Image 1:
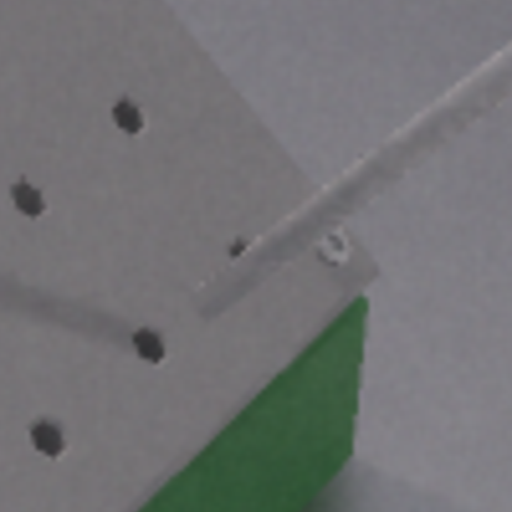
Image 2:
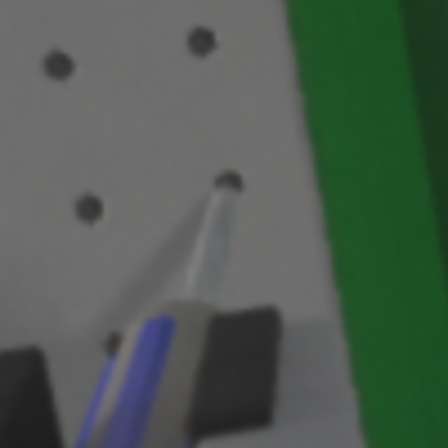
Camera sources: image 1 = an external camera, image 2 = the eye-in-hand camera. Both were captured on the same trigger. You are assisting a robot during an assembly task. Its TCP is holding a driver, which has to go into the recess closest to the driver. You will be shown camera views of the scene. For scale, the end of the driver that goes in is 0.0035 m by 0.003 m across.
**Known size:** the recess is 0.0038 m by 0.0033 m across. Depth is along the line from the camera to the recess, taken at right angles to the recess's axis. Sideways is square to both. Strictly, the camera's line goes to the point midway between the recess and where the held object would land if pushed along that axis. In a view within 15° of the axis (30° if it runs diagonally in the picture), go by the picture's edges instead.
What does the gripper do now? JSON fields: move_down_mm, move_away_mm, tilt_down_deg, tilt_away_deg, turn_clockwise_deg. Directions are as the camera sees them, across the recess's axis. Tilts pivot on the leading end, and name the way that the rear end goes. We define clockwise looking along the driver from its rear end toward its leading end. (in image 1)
{"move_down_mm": 0.0, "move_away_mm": 0.0, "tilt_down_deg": 0, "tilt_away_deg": 0, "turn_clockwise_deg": 0}
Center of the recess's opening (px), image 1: (152,344)
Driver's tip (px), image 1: (202,305)
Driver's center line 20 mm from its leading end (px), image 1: (335,203)
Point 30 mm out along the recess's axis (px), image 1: (349,193)
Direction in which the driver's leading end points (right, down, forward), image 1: [-0.63, 0.34, 0.70]
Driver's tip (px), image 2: (226,199)
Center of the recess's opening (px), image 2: (229,186)
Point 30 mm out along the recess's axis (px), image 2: (215,239)
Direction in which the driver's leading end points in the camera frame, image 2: [-0.03, -0.23, 0.97]
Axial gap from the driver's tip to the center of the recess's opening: 8.1 mm
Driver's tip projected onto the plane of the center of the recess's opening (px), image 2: (229,186)
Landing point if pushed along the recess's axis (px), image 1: (151,344)
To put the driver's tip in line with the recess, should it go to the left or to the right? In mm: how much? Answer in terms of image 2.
0.0 mm
